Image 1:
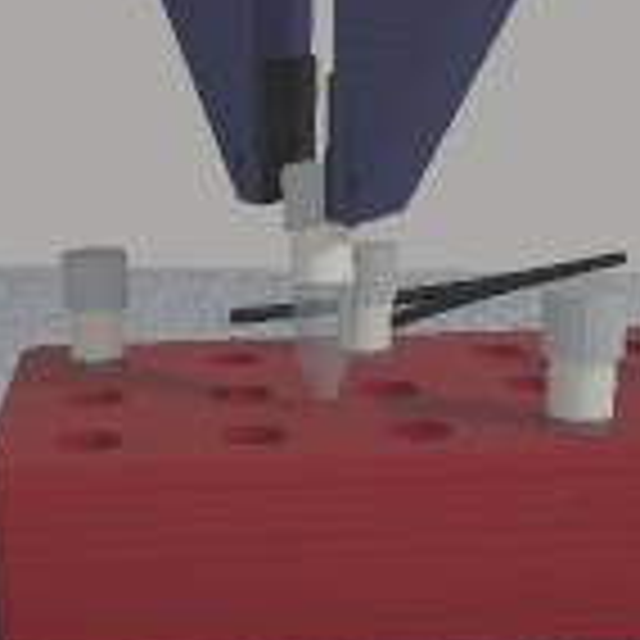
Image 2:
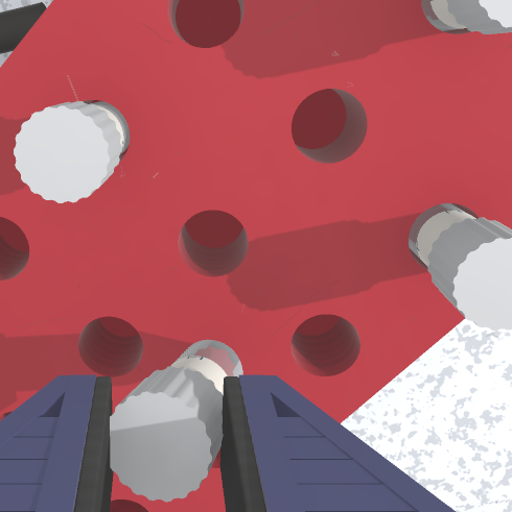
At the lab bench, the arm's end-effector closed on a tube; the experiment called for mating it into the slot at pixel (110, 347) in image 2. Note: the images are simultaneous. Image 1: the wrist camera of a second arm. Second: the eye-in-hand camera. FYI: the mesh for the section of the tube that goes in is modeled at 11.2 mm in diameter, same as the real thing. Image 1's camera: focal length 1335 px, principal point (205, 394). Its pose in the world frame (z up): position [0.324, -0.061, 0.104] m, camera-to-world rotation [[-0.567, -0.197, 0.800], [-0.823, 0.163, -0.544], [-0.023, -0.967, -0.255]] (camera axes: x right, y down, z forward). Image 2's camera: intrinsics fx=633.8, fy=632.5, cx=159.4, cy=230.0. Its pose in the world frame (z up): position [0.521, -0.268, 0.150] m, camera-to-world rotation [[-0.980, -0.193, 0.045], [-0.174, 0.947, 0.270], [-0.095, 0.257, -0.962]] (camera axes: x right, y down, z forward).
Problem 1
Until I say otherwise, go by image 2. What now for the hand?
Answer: Tilt the tube's rear end 13° to the right and 9° away from the viewer, pivoting on its tip. Shift the tube 21.3 mm to the left and 3.9 mm away from the viewer. Then slide it straight in.
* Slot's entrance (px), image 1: (241, 393)
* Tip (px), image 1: (325, 400)
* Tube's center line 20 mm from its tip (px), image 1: (322, 292)
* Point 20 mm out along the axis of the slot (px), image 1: (240, 293)
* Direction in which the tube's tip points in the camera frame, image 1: [0.03, 1.00, -0.01]
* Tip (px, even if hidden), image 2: (221, 356)
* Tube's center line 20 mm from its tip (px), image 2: (198, 388)
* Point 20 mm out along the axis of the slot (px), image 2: (90, 399)
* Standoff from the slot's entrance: 2.3 mm
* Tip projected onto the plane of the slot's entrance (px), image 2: (221, 351)
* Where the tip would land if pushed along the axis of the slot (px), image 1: (325, 412)
